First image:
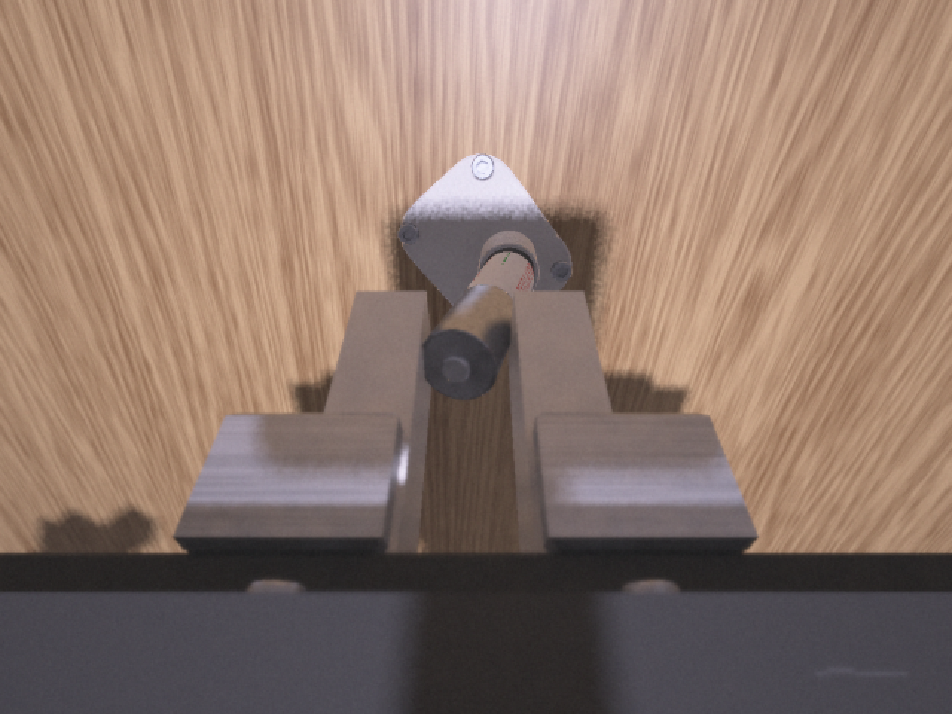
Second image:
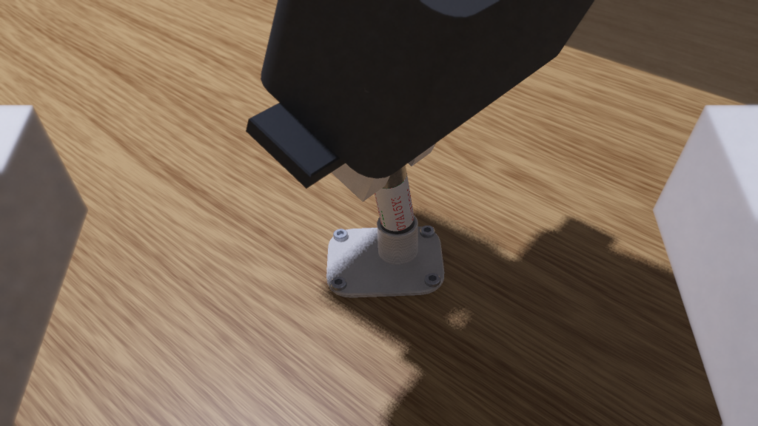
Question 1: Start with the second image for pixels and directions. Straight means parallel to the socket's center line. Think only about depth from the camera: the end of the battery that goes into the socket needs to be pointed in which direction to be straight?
Toward the camera
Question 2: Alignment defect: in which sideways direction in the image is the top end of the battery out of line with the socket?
Left
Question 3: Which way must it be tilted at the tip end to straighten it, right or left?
left
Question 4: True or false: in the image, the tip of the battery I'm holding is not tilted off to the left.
True
